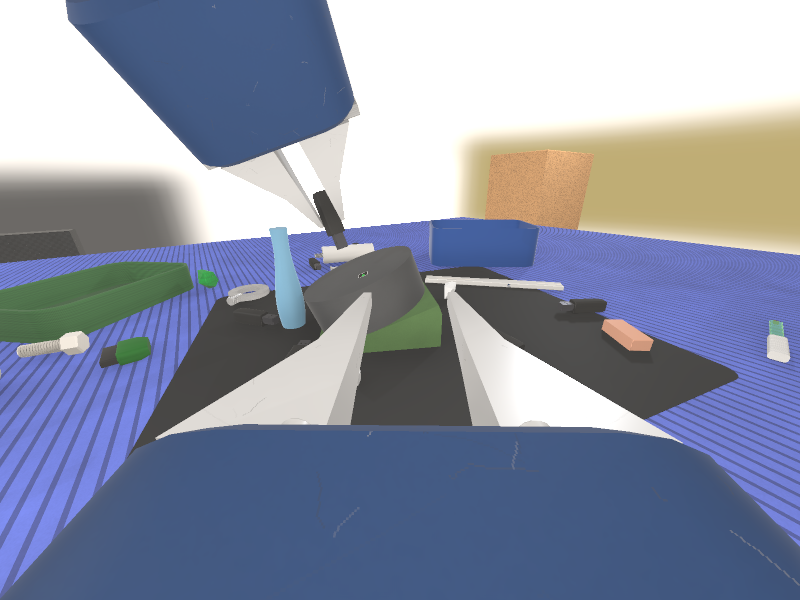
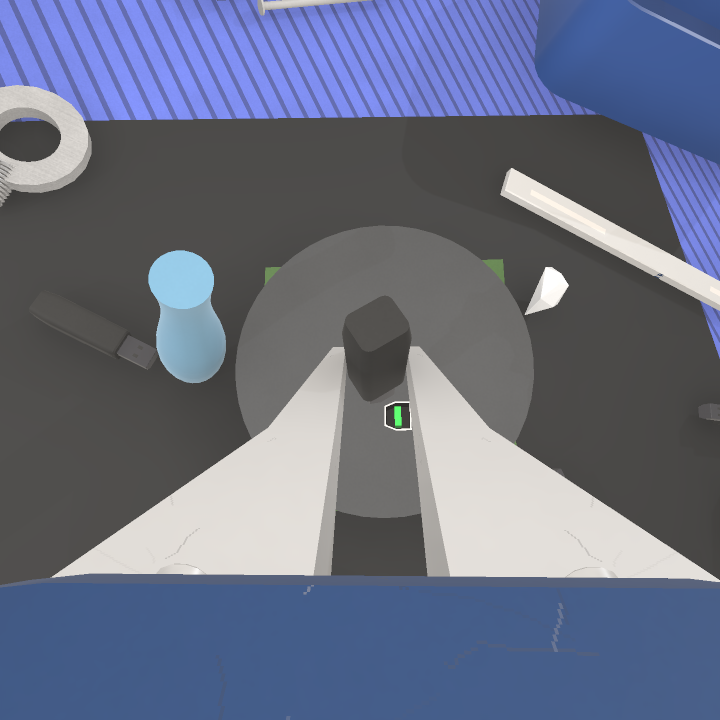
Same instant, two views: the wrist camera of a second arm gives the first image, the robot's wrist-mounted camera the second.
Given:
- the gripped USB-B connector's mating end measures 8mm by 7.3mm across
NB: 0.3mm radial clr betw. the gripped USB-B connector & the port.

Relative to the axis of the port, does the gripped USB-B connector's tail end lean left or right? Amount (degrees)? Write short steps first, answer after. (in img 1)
Tip at (342, 248)
30 mm back along its center line: (327, 211)
If it were straight, that would be at (325, 212)
The difference has a component of 2.5 px right
At about 1.3 px/mm, that's 2.5 / 1.3 = 1.9 mm
Its tail end leans asin(1.9 / 30) = 4° that way, so its tip points left
So: Right, 4 deg

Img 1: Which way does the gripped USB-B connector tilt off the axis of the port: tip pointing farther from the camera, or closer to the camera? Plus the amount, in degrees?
Closer, 8 deg

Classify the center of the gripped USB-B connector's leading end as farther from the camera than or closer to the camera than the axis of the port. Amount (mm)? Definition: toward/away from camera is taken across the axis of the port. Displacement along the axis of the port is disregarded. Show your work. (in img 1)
Tip at (342, 248), port at (362, 274)
Gap along the axis ≈ 25.5 mm
Pushed straight in, it lands at (355, 275)
Its miss has a component of 1.9 px farther from the camera
Scale that way ≈ 0.33 px/mm
Offset = 1.9 / 0.33 = 5.8 mm
So: Farther, 5.8 mm

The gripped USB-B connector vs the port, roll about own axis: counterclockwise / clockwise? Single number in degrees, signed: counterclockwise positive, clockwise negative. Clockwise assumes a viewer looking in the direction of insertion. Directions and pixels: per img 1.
31

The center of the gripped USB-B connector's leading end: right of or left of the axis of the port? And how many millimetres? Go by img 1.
Left, 5.6 mm
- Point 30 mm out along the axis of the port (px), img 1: (347, 241)
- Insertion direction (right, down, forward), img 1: [0.36, 0.84, 0.40]
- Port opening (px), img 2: (397, 415)
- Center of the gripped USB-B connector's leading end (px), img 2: (375, 389)
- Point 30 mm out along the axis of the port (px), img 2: (398, 404)
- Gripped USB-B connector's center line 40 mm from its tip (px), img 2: (376, 333)
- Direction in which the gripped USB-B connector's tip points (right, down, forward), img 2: [0.03, 0.35, 0.94]
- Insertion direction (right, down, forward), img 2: [0.07, 0.21, 0.97]
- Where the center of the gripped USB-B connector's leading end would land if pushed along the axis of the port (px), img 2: (378, 401)

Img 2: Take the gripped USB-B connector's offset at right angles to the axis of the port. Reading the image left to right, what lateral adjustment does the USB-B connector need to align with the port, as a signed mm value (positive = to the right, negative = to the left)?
+6.3 mm
